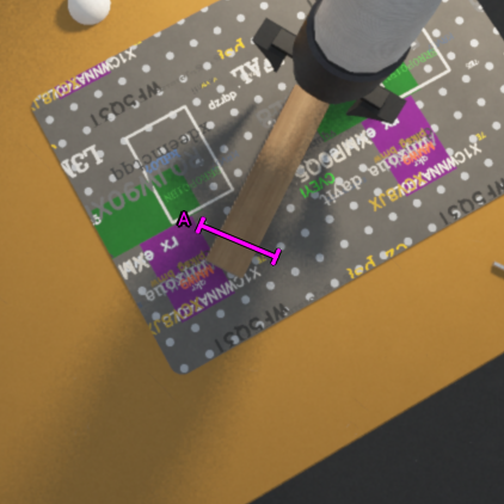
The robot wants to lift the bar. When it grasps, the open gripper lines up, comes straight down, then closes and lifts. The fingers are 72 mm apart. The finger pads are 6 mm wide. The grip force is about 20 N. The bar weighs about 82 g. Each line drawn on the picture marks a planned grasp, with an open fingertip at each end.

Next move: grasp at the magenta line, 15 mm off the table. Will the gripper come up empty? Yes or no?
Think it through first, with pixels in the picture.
Open fingertips: (200, 225) and (275, 256)
Way in: clear.
The fingers overlap it by 6 mm from their tips.
Width at the pads: 35 mm
Once gripped, the pads press on it about 5° from head-on.
Weight: about 82 g
Center of mass: (267, 180), 62 mm horizontally from the middle of where it's gripped
The pads can hold that.
Answer: No
